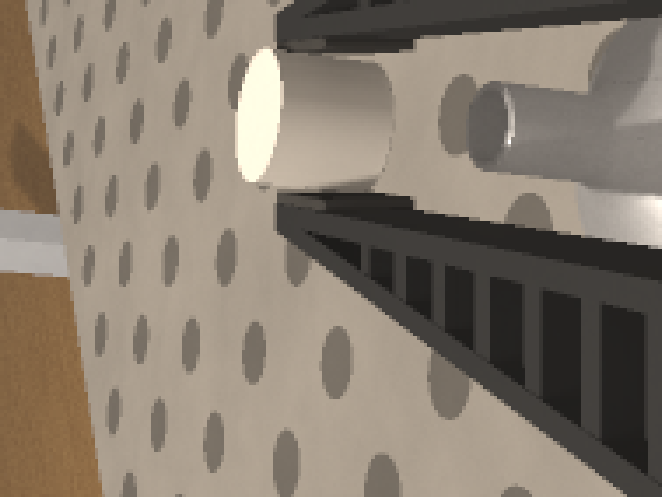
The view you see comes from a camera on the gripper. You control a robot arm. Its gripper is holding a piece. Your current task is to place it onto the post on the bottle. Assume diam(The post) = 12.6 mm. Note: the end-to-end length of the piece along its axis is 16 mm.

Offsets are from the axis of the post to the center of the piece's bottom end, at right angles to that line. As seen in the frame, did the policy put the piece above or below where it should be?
Below
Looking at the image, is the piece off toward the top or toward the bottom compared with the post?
It's off toward the bottom of the image.
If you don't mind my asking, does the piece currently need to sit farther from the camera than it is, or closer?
closer
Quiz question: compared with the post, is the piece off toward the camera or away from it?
Away from it
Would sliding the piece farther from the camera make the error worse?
Yes
